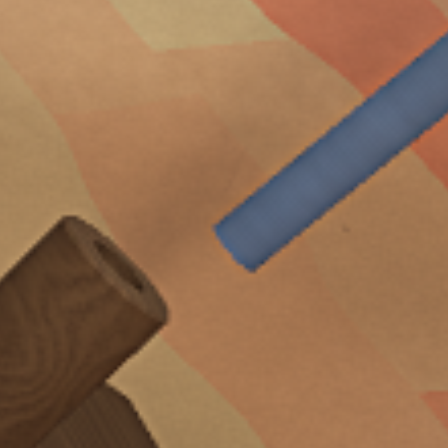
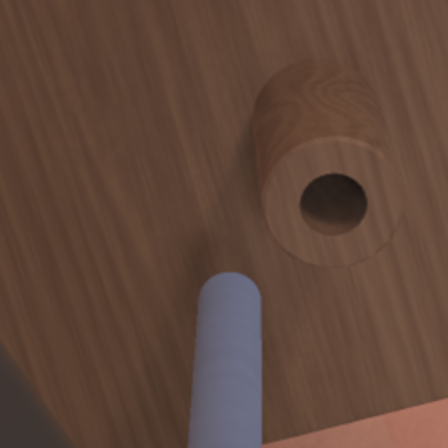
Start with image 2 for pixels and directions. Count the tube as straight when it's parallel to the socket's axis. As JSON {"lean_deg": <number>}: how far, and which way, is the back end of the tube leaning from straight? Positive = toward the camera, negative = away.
{"lean_deg": 4}
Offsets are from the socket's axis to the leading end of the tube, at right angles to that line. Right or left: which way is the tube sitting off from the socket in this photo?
left
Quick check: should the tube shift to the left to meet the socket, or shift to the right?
It should shift to the right.
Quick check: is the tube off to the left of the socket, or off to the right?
It's off to the left.
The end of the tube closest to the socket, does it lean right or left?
It leans right.
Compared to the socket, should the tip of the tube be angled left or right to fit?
Left.
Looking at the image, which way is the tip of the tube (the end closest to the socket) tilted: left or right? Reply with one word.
right
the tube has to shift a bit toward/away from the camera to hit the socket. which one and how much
toward, 5.3 mm
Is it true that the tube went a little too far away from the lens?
Yes
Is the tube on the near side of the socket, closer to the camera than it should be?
No
